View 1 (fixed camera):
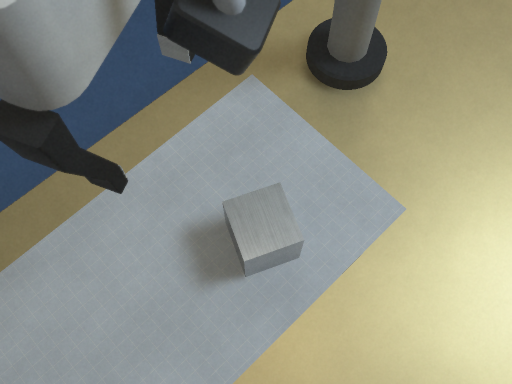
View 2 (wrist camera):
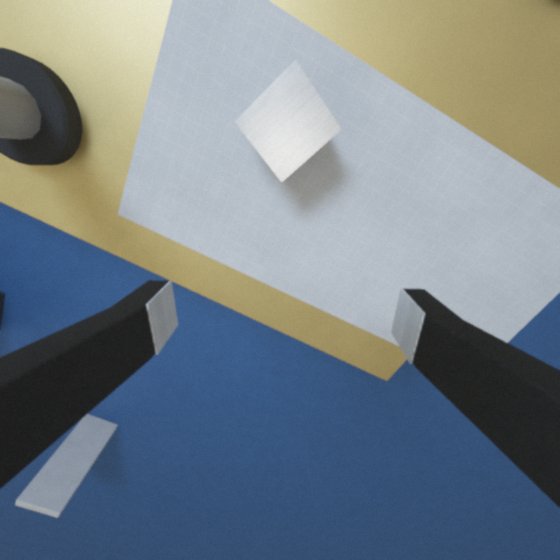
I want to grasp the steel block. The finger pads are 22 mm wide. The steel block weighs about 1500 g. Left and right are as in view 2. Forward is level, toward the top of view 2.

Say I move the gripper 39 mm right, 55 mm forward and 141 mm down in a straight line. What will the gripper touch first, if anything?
The steel block
